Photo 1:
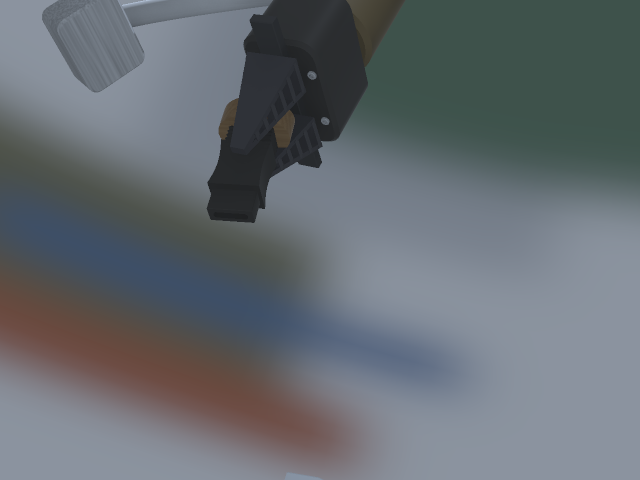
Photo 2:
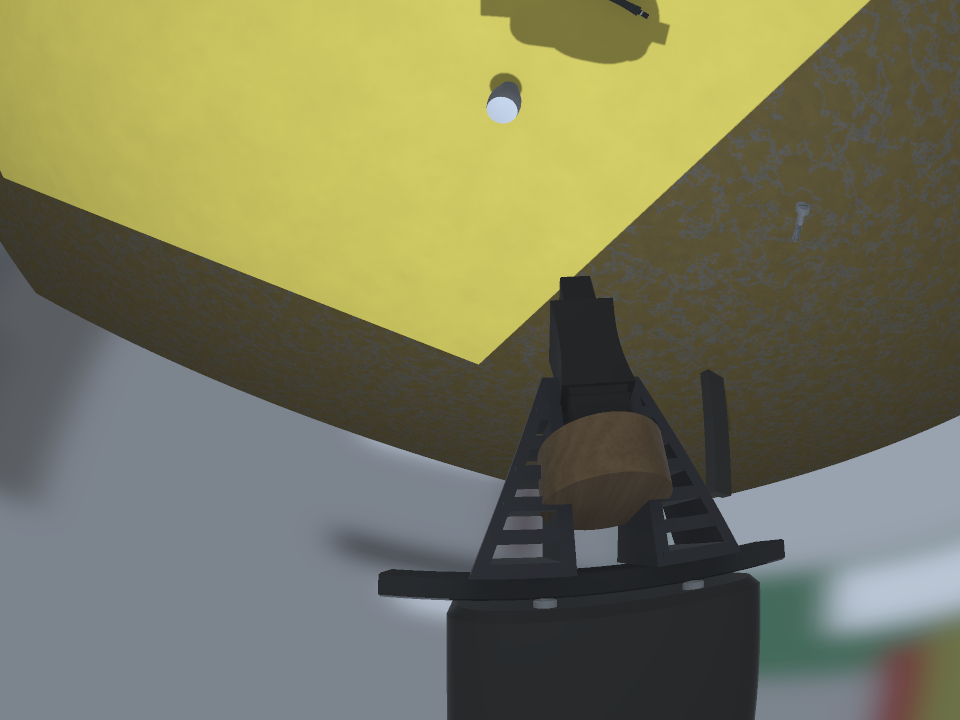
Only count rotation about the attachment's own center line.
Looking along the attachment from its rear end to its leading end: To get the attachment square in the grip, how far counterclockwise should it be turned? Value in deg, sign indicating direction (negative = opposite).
-6.2
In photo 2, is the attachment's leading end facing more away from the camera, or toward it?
Away
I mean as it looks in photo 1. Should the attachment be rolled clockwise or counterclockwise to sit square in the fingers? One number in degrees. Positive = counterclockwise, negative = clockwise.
6.2
